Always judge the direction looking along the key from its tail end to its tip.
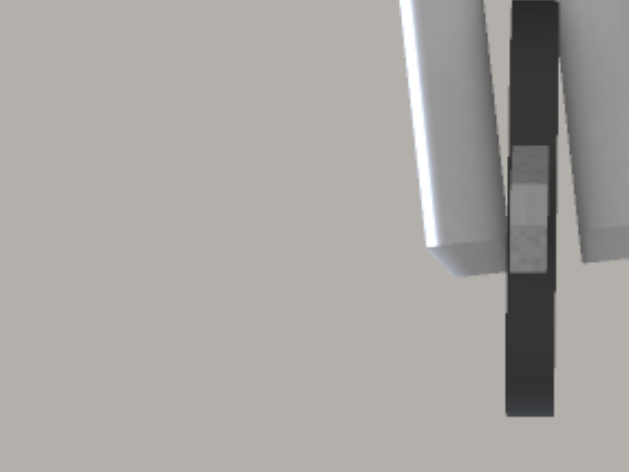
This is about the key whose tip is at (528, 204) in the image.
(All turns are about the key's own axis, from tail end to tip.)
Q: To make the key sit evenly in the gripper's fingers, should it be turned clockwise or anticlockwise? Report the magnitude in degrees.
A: 7° clockwise
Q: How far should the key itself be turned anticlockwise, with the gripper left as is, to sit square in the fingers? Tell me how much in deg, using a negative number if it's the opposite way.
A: -7
